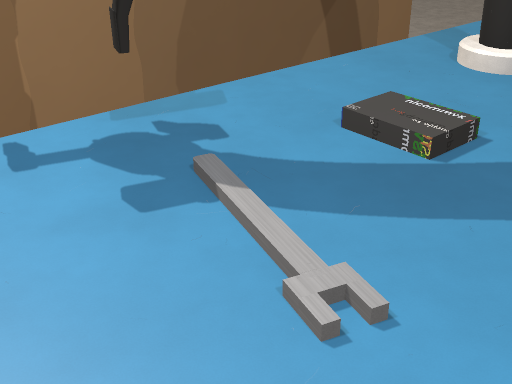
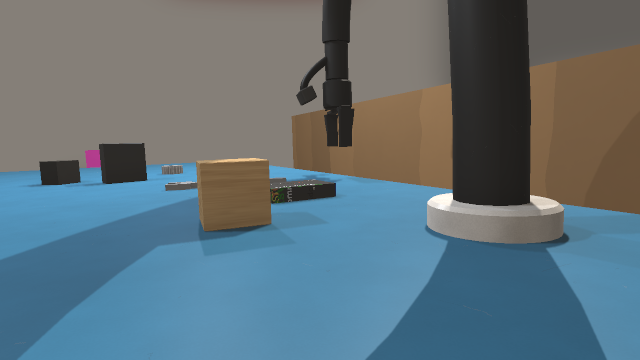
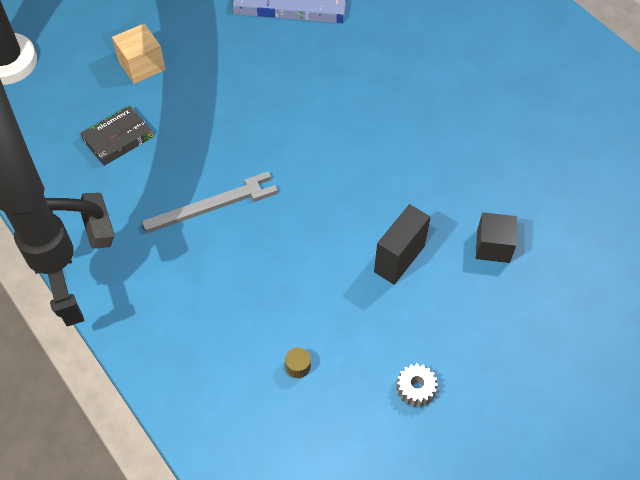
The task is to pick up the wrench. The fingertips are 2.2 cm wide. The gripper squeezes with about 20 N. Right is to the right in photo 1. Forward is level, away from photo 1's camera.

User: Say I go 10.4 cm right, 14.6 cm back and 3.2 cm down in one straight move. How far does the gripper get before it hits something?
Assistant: All the way
